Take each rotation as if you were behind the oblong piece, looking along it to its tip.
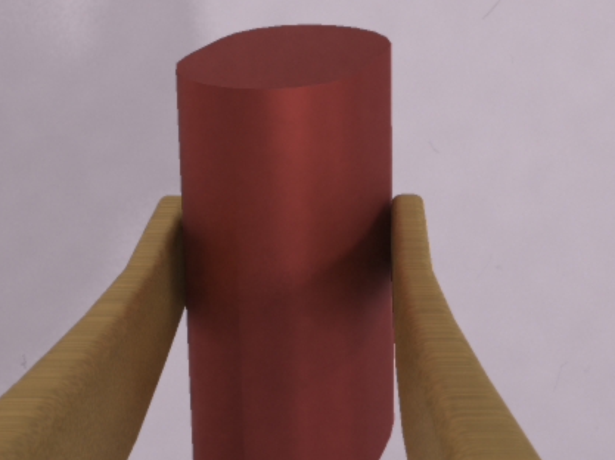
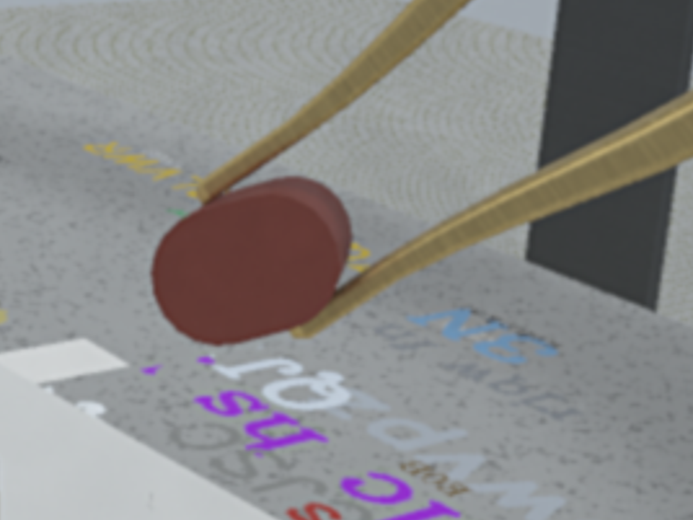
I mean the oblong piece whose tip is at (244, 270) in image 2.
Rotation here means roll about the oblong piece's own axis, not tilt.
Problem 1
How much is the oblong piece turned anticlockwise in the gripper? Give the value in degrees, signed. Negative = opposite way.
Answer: 18.1

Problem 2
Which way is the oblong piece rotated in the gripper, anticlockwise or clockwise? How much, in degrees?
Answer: Anticlockwise, 18.1°
